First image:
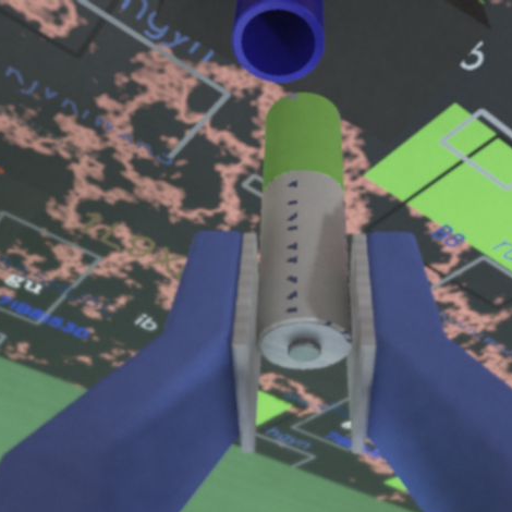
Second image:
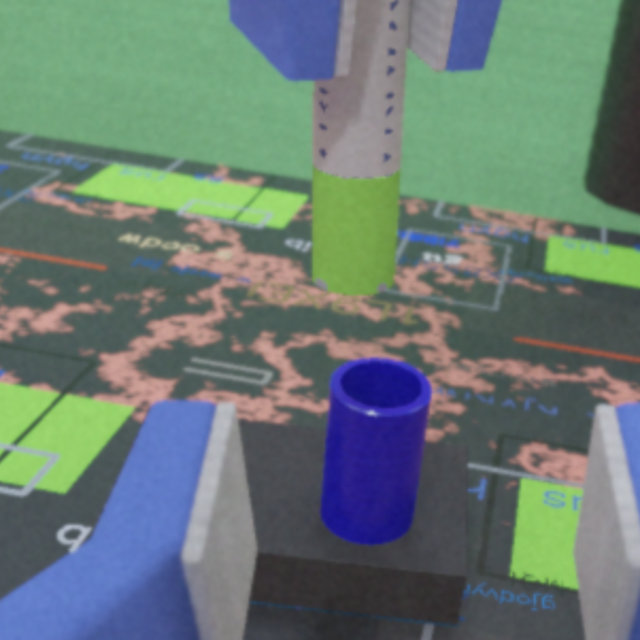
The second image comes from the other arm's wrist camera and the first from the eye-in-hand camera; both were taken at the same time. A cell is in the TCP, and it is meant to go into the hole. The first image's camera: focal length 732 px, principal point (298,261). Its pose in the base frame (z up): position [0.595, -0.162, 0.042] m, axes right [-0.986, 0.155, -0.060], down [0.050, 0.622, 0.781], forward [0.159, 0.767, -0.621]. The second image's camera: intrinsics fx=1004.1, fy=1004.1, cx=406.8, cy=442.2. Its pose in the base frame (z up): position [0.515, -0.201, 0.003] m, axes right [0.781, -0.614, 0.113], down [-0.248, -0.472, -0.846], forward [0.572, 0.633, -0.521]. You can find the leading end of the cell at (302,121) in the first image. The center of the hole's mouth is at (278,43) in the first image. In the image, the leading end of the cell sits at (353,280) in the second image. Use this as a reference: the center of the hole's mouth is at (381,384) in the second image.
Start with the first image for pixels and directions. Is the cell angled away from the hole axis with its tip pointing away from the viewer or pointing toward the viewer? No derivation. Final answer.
toward
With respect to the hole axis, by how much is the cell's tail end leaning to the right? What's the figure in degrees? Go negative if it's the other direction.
+1
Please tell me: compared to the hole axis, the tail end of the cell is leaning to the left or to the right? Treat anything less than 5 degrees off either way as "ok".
ok
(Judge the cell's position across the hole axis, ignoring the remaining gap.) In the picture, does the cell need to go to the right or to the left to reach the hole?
It needs to go to the left.
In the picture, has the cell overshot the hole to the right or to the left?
It has overshot to the right.
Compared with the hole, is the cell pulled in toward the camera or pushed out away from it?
Pushed out
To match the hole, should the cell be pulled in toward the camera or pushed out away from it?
Pulled in
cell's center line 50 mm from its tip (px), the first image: (304,346)
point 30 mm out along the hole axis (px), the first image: (273,133)
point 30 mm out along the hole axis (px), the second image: (398,235)
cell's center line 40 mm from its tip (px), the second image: (360,36)
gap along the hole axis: 20.0 mm
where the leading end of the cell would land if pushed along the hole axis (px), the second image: (345,376)
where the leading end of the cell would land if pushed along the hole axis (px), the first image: (303,63)
